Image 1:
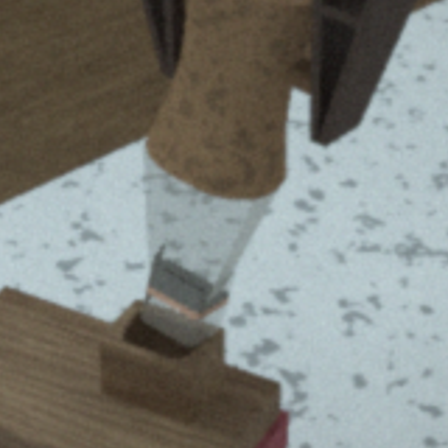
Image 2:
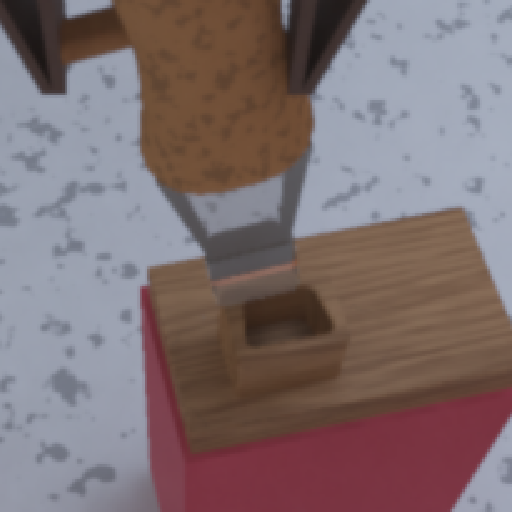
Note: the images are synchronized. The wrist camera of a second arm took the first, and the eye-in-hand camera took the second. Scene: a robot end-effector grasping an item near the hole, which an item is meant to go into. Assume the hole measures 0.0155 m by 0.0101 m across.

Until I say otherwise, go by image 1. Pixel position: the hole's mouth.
(162,334)
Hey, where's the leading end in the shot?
(177,322)
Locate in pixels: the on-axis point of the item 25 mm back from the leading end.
(202,214)
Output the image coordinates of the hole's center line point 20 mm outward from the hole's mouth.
(163,246)
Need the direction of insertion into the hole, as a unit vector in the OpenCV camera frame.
[-0.03, 0.80, 0.60]
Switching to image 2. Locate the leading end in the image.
(253,277)
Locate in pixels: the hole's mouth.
(284,314)
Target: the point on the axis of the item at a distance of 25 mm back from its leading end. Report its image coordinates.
(236,184)
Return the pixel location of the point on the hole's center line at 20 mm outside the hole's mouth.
(296,243)
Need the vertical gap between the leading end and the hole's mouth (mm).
7.4
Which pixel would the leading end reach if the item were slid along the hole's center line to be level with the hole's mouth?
(251,302)
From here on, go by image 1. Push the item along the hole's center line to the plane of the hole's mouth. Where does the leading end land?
(176,353)
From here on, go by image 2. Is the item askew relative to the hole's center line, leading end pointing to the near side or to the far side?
Far side
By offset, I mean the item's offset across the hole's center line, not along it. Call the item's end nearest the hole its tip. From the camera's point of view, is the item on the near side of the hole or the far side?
The far side.
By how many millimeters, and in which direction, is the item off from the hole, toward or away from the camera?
1.6 mm away from the camera
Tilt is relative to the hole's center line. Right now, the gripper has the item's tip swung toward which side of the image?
Right
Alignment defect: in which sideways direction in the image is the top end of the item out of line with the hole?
Left
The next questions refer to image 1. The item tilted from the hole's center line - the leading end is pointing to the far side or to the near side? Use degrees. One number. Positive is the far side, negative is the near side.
4.3
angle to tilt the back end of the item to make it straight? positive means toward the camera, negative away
-4.3°
